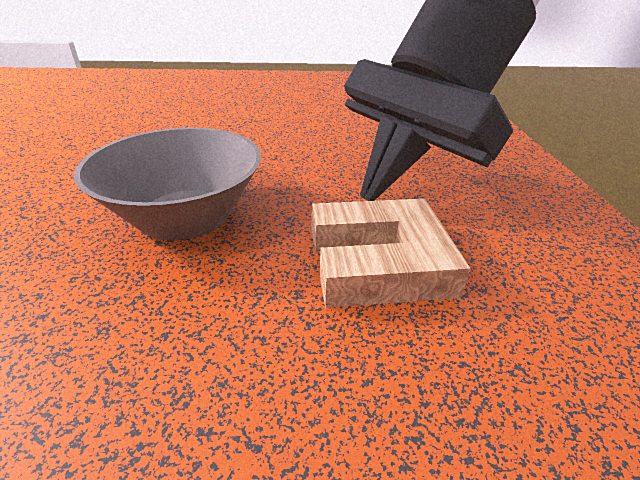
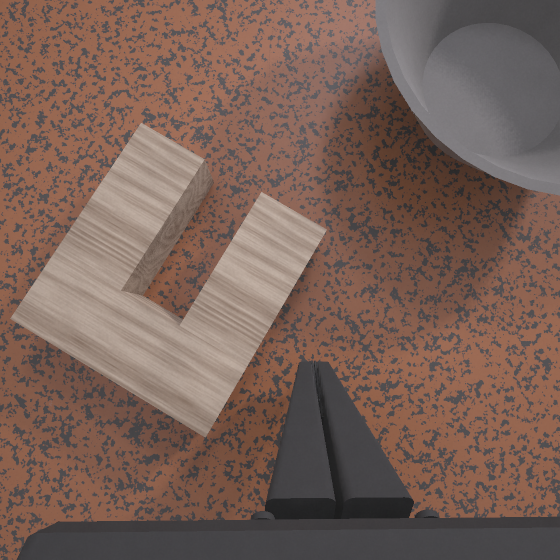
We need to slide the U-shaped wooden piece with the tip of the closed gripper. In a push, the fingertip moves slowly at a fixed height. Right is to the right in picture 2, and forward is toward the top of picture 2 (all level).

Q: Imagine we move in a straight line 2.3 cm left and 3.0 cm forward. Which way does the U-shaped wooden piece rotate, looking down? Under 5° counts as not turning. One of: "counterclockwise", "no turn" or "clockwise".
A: counterclockwise
